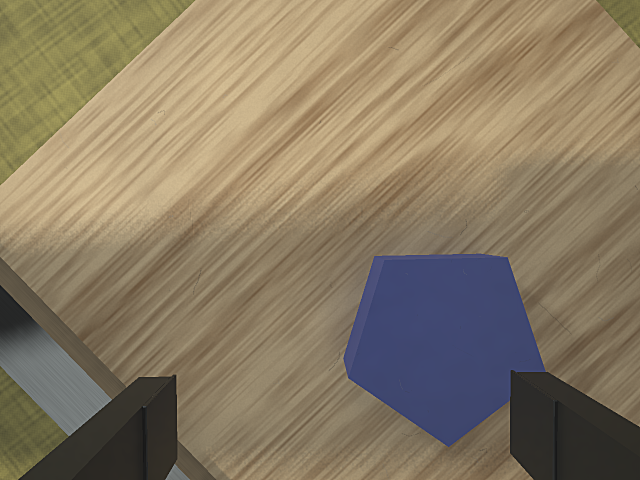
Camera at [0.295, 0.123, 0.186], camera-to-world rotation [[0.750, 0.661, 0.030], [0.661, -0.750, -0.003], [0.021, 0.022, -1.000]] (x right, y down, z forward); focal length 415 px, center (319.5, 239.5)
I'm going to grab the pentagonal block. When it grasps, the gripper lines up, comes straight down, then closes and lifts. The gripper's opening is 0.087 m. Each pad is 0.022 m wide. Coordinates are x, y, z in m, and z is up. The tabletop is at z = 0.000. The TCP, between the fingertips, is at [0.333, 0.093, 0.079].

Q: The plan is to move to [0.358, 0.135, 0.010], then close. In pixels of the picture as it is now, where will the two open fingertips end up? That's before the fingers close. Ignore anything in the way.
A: [339, 309] and [541, 307]

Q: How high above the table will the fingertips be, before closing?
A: 0.010 m

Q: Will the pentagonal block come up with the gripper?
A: Yes
